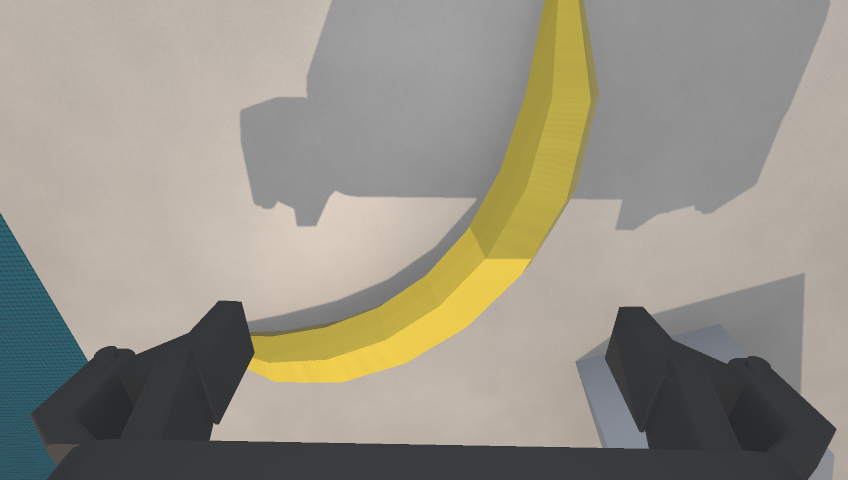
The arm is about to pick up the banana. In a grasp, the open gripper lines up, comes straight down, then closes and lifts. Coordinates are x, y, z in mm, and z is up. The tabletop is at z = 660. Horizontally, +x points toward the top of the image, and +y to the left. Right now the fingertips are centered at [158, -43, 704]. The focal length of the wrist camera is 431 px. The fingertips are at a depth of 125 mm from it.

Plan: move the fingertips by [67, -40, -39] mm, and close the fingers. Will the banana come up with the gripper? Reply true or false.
true
